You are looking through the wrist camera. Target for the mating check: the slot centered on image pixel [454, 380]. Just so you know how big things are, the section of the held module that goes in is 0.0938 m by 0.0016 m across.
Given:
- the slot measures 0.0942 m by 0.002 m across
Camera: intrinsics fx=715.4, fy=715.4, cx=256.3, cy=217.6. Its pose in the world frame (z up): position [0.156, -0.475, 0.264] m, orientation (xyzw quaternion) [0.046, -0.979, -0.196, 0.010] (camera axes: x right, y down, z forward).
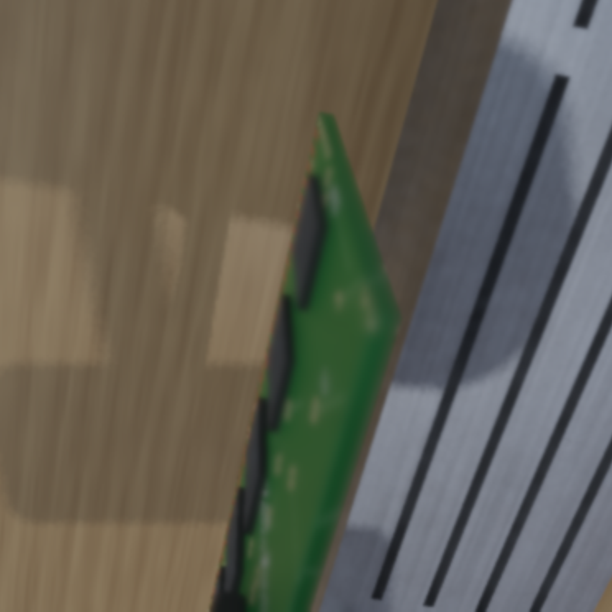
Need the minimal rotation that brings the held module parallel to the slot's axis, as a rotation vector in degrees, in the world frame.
[2, 0, 0]
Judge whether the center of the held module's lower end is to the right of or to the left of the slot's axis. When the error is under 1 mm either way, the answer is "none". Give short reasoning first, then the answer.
Leading end at (251, 439), slot at (454, 380)
Gap along the axis ≈ 11.6 mm
Pushed straight in, it lands at (252, 388)
Its miss has a component of 199.3 px left
Scale that way ≈ 6.61 px/mm
Offset = 199.3 / 6.61 = 30.2 mm
So: Left
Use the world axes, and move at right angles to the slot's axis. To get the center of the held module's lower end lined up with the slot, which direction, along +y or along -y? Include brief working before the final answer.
Move right ≈ 30.1 mm, along [-0.95, -0.31, 0.00]
Move to the far side ≈ 5.5 mm, along [-0.31, 0.95, 0.00]
y: 30.1 × -0.31 + 5.5 × 0.95 = -4.1 mm
So: -y
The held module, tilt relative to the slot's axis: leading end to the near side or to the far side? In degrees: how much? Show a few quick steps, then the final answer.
If it were straight, the held module would be seen about 40° from end-on
It's seen about 42° from end-on
Its back end leans 42 - 40 = 2° to the far side, so its leading end points to the near side
So: Near side, 2°
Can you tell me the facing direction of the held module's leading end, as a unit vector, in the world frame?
[0.00, -0.03, -1.00]
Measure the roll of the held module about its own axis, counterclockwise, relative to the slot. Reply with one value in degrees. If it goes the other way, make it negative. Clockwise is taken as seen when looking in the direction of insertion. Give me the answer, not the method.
1
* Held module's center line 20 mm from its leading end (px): (250, 564)
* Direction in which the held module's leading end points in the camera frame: [0.00, -0.41, 0.91]
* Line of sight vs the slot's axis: 38°
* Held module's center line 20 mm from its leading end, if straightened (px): (251, 559)
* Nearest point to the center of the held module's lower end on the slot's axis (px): (476, 431)
